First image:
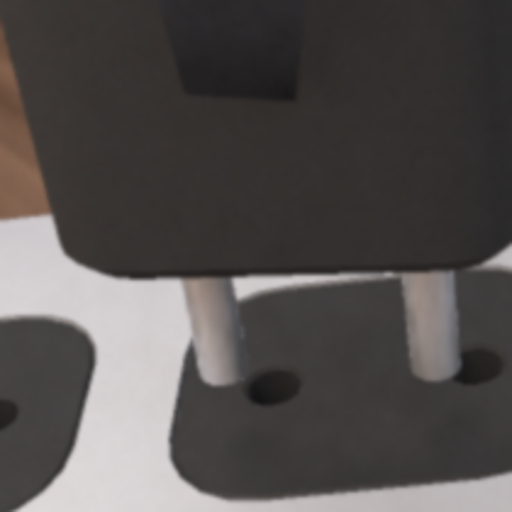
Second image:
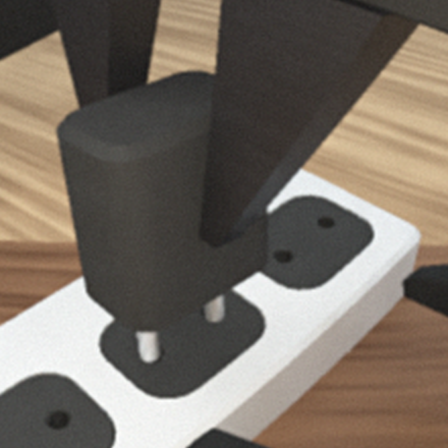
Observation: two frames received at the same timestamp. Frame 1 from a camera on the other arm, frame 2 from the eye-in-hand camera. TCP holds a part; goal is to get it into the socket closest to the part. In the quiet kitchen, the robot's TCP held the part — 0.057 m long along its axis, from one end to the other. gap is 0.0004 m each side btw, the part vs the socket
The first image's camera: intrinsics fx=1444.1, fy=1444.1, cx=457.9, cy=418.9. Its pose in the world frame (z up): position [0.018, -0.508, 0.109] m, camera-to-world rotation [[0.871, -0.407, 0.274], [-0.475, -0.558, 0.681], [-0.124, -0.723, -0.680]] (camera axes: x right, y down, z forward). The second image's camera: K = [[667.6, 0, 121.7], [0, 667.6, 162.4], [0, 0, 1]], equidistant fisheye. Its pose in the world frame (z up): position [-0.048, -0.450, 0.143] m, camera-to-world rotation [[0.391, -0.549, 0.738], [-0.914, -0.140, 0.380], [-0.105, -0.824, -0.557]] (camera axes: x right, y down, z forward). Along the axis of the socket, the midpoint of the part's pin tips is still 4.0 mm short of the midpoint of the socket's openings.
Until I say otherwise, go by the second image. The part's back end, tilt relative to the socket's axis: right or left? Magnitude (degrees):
1 degree left

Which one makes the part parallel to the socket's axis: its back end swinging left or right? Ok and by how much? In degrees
1 degree right
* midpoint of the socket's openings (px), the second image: [182, 331]
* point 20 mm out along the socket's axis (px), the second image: [178, 271]
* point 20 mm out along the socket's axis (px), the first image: [334, 196]

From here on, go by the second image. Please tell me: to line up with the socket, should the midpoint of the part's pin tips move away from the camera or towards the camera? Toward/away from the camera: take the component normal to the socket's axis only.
away
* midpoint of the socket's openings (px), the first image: [373, 374]

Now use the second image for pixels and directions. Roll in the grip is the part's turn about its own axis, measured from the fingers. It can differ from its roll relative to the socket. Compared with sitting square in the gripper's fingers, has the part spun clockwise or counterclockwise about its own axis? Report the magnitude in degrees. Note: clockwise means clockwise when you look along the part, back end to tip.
4 degrees clockwise
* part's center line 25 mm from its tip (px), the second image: [175, 247]

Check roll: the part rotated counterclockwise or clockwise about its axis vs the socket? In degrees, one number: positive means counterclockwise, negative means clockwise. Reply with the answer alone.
-3
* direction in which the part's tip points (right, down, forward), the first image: [0.06, 0.79, 0.61]
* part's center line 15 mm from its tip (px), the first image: [309, 226]
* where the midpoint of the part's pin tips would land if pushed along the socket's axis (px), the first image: [338, 405]
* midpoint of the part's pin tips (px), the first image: [330, 373]
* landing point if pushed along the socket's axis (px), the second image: [184, 347]

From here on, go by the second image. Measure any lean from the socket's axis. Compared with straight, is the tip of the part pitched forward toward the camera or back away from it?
The tip is pitched forward toward the camera.

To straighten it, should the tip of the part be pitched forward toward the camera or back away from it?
The tip should be pitched back away from the camera.
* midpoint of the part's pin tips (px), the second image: [183, 336]
